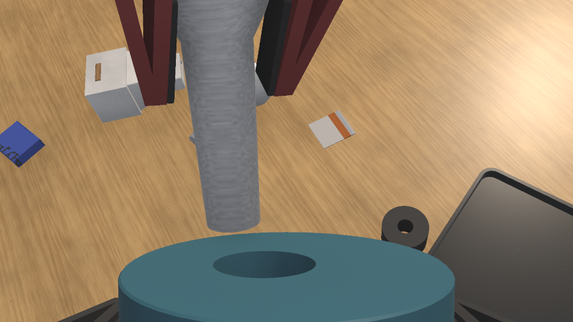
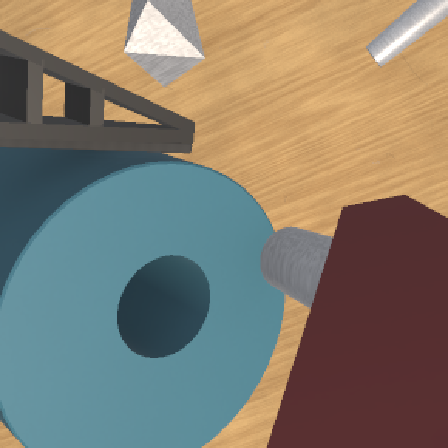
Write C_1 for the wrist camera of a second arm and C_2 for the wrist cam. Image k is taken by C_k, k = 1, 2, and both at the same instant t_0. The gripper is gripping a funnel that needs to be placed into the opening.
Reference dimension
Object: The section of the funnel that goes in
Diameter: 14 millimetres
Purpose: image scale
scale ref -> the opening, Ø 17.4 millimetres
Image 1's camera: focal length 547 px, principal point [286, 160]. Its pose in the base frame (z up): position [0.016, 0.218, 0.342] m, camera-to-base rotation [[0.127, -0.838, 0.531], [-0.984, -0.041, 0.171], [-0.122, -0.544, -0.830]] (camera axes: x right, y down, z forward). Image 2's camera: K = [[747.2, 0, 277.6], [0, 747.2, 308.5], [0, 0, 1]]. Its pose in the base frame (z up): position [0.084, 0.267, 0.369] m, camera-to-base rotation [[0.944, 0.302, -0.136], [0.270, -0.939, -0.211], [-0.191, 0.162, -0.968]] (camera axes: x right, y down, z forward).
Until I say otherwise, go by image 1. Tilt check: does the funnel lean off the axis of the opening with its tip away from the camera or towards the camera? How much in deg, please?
10.9° away

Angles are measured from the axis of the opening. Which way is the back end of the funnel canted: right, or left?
It's canted left.

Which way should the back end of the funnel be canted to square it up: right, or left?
It should be canted right.

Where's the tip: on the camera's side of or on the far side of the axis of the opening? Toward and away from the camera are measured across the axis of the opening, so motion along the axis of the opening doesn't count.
far side
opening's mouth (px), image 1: [264, 263]
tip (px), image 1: [233, 222]
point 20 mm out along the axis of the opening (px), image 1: [264, 145]
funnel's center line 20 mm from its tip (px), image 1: [225, 129]
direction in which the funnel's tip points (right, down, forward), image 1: [0.06, 0.96, 0.27]
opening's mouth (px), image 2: [165, 307]
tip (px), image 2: [288, 258]
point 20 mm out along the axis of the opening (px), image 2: [241, 351]
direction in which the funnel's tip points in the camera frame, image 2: [-0.49, -0.27, 0.83]
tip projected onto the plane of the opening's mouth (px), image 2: [277, 254]
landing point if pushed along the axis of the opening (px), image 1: [233, 235]
